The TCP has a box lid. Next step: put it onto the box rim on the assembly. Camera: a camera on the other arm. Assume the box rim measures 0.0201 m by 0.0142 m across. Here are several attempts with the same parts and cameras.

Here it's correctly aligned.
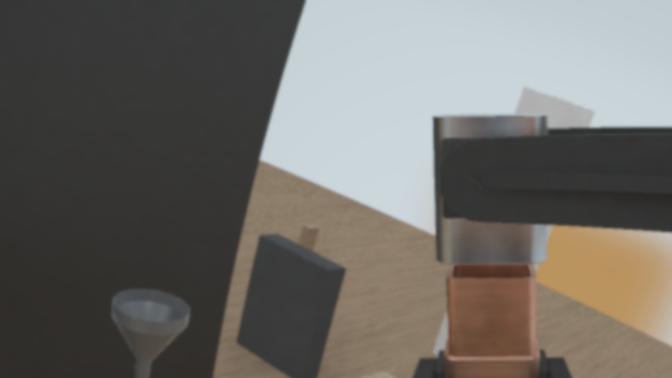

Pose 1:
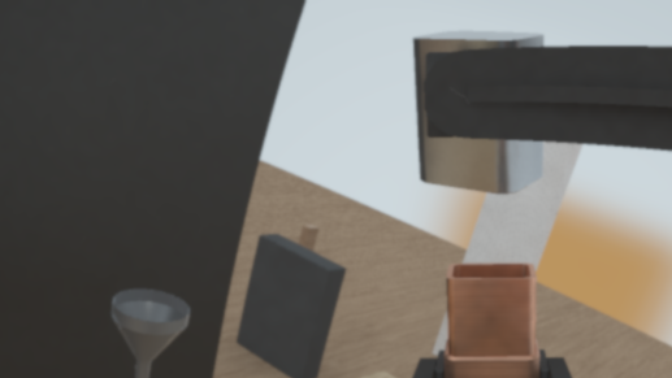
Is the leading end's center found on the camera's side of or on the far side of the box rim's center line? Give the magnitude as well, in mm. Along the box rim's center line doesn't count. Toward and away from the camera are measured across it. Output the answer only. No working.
far side, 0.1 mm
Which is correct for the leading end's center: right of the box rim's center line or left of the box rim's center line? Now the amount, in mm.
left, 2.1 mm
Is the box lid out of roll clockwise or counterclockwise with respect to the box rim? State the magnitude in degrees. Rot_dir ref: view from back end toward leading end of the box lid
clockwise, 28.9°
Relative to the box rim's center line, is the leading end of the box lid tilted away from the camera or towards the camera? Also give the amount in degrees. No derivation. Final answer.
away, 10.1°
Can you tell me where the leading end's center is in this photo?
x=481, y=177

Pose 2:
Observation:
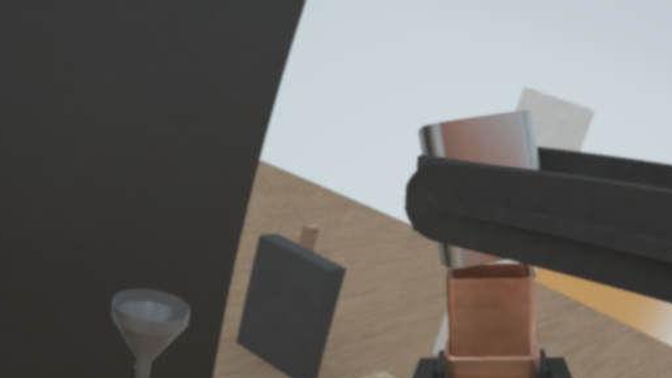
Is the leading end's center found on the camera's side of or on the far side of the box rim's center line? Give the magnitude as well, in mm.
far side, 1.9 mm
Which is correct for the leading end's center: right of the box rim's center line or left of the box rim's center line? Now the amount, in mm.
right, 0.9 mm
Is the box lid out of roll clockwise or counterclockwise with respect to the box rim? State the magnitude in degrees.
counterclockwise, 12.2°
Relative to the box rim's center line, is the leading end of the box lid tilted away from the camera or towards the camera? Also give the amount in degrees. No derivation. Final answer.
towards, 6.2°
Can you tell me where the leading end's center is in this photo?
x=495, y=256

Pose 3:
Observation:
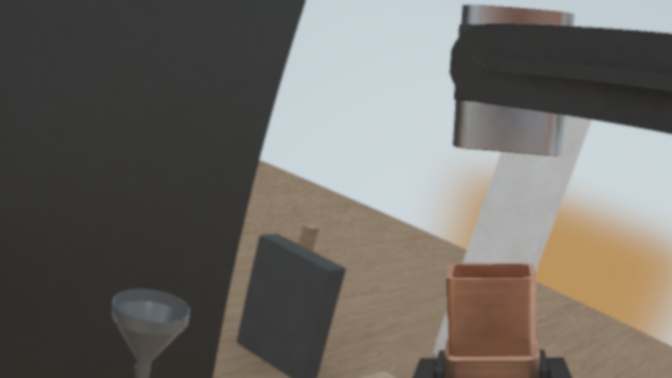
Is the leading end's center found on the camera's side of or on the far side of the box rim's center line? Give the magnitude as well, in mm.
far side, 6.4 mm
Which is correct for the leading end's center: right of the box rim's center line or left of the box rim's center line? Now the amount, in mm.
right, 3.8 mm
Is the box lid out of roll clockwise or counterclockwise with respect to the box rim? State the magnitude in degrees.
clockwise, 2.4°
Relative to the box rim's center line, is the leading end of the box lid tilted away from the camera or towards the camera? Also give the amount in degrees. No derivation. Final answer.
away, 1.9°
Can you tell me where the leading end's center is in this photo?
x=507, y=147

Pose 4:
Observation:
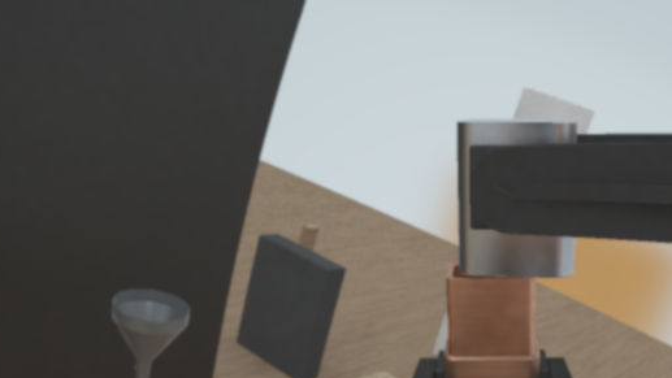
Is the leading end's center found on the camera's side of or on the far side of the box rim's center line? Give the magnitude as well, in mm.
camera's side, 6.7 mm
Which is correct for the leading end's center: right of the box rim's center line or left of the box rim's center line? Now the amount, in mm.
right, 6.0 mm
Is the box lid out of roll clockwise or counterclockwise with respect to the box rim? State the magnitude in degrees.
clockwise, 7.1°
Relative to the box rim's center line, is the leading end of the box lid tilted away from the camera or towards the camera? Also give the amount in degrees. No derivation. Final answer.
0.0°
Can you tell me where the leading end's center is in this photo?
x=518, y=266

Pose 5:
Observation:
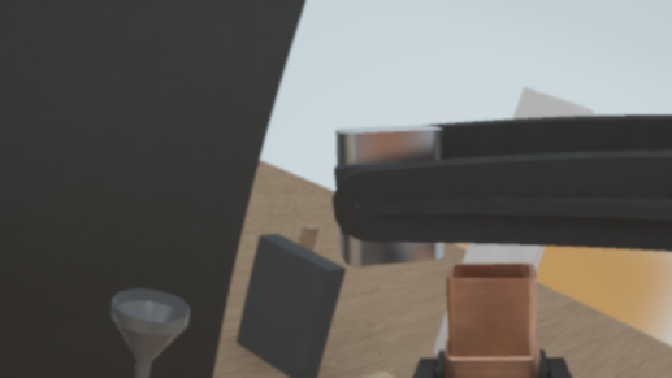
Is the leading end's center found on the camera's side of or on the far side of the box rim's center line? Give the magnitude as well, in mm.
far side, 17.0 mm
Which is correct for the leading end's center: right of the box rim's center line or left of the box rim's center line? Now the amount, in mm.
left, 24.0 mm
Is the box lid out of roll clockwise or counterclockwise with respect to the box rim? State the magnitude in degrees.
counterclockwise, 18.3°
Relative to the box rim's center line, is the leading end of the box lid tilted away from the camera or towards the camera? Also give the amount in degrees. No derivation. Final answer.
away, 1.3°
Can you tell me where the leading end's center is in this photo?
x=390, y=254

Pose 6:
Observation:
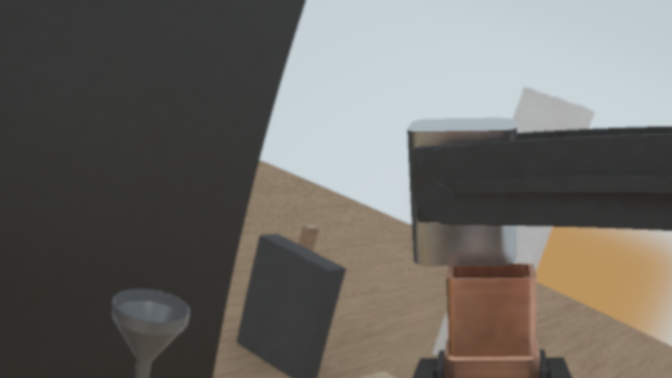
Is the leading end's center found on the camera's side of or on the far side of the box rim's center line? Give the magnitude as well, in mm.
far side, 10.6 mm
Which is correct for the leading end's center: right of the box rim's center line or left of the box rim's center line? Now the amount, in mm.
left, 6.1 mm
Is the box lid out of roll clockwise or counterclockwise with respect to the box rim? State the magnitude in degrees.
0.0°
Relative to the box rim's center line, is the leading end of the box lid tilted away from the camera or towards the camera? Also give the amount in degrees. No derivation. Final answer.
away, 6.6°
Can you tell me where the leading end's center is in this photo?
x=465, y=253

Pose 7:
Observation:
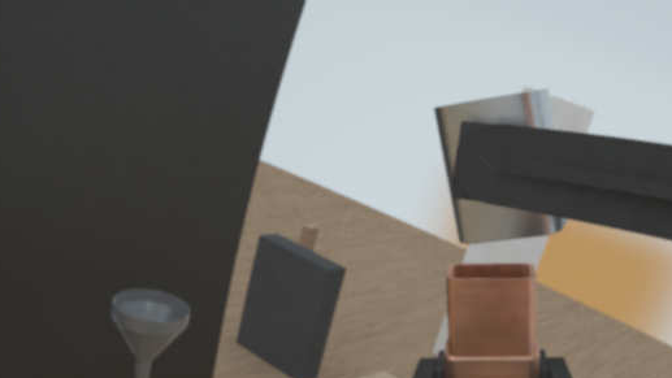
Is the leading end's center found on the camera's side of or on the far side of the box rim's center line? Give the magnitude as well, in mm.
far side, 6.8 mm
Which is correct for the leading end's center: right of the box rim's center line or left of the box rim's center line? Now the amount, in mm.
right, 5.5 mm
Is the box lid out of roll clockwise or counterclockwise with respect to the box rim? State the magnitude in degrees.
clockwise, 14.1°
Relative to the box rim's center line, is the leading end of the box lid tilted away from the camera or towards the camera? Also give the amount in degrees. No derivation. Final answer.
away, 0.5°
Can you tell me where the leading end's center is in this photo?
x=514, y=230
